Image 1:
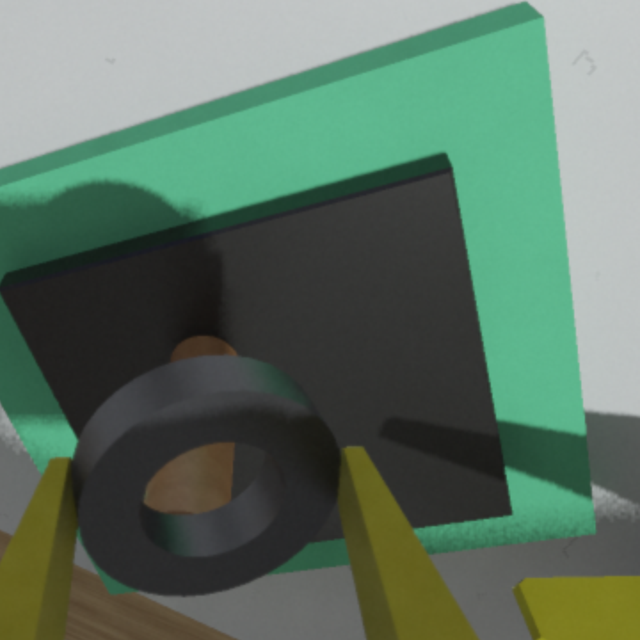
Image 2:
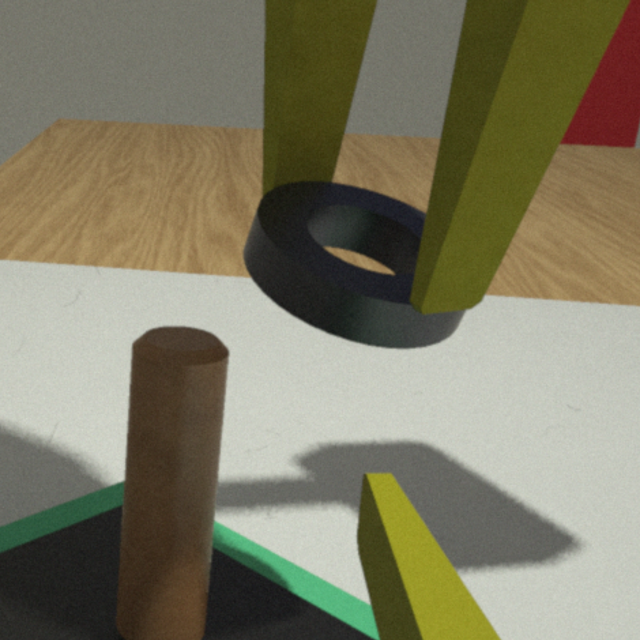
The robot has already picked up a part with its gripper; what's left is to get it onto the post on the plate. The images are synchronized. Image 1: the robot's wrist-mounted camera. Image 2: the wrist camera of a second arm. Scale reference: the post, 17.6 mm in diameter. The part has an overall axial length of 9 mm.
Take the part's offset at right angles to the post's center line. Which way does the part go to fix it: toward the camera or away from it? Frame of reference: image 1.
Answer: Away from the camera, 32.7 mm.
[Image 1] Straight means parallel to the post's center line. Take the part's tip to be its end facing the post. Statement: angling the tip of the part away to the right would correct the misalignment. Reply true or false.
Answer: true
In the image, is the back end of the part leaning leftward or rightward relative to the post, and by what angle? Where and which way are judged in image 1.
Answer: Rightward, 19°
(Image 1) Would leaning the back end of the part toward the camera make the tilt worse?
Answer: Yes
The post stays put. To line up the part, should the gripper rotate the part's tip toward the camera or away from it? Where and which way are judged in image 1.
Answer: Rotate the tip 4° toward the camera.
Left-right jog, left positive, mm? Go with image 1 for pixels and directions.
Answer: 0.9 mm
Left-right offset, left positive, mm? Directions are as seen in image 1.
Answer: -0.9 mm
